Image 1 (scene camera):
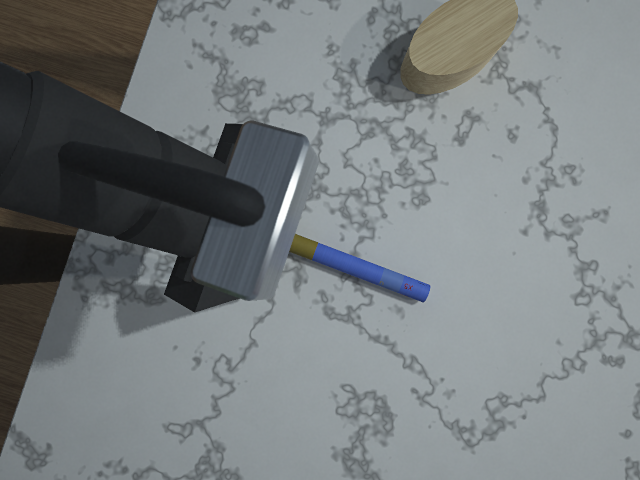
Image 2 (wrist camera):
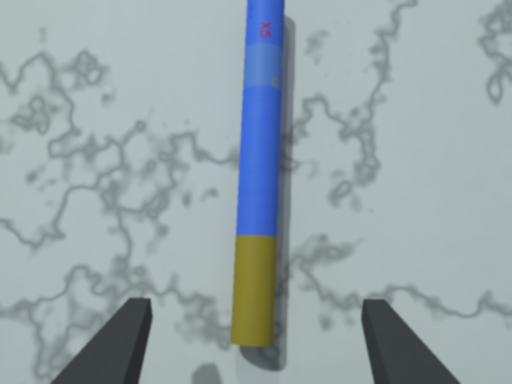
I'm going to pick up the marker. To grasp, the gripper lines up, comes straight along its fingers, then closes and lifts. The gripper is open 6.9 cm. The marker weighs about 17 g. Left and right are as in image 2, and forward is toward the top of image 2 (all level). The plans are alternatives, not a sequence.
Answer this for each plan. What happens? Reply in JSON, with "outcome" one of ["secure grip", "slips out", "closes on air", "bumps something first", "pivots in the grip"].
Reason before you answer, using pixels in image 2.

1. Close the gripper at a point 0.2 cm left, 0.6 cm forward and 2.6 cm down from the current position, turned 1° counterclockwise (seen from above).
Open fingertips: (161, 287) and (342, 285)
Their height above the table: 0.8 cm
Way in: clear.
The fingers overlap it by 1.4 cm from their tips.
Width at the pads: 1.5 cm
Once gripped, the pads press on it about 5° from head-on.
Weight: about 17 g
Center of mass: (259, 162)
The pads can hold that.
Answer: {"outcome": "secure grip"}

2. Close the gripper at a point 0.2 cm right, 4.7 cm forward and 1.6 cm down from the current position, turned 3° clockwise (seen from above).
Open fingertips: (170, 172) and (353, 183)
Their height above the table: 1.8 cm
Way in: clear.
The fingers overlap it by 0.1 cm from their tips.
They meet a corner or a slope.
That's too steep for friction to hold.
Answer: {"outcome": "slips out"}
